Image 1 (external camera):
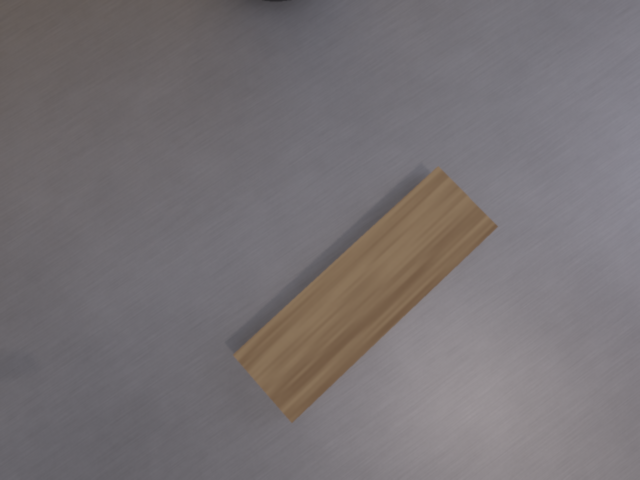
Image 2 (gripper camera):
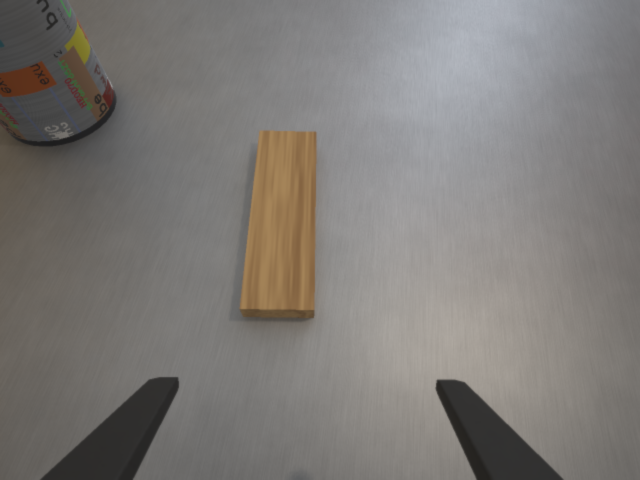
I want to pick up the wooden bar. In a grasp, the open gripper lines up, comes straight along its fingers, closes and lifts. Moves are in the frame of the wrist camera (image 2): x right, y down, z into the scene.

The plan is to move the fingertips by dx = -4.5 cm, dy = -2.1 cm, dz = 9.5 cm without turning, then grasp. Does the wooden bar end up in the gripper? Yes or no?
No
